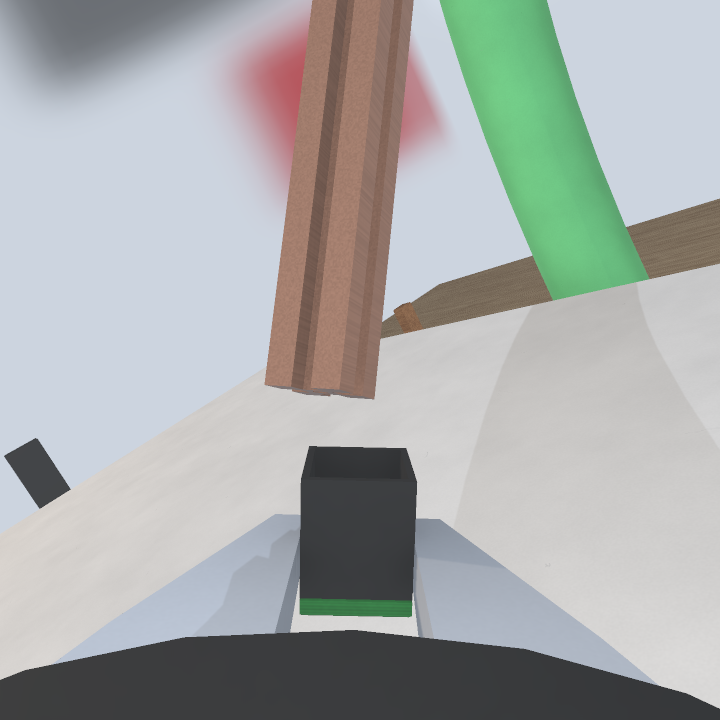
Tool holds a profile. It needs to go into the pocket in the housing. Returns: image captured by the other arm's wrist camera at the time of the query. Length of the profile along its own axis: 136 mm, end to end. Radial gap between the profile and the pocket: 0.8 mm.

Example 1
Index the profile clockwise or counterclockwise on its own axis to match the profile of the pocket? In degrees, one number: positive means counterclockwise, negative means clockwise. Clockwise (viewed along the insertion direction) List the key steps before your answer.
Across its tip, its midline runs from (286, 390) to (358, 394)
Matched to the pocket, that would run from (280, 388) to (361, 396)
So it's rolled about 26° clockwise
Answer: 26
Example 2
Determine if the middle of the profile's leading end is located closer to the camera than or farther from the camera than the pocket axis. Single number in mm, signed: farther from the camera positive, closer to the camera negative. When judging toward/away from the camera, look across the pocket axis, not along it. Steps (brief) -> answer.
Tip at (321, 392), pocket at (358, 462)
Gap along the axis ≈ 12.1 mm
Pushed straight in, it lands at (320, 455)
Its miss has a component of 6.0 px farther from the camera
Scale that way ≈ 1.68 px/mm
Offset = 6.0 / 1.68 = 3.6 mm
Answer: 3.6
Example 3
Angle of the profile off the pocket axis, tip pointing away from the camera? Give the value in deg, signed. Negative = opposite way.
-16
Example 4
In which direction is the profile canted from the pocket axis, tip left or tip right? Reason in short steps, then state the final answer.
Tip at (321, 392)
50 mm back along its center line: (349, 138)
If it were straight, that would be at (325, 106)
The difference has a component of 23.4 px right
At about 5.45 px/mm, that's 23.4 / 5.45 = 4.3 mm
Its rear end leans asin(4.3 / 50) = 5° that way, so its tip points left
Answer: Left
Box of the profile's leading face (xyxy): [264, 384, 374, 399]
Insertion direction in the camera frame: [-0.02, 0.99, 0.14]
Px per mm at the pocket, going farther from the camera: 1.7
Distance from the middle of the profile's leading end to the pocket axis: 7.9 mm
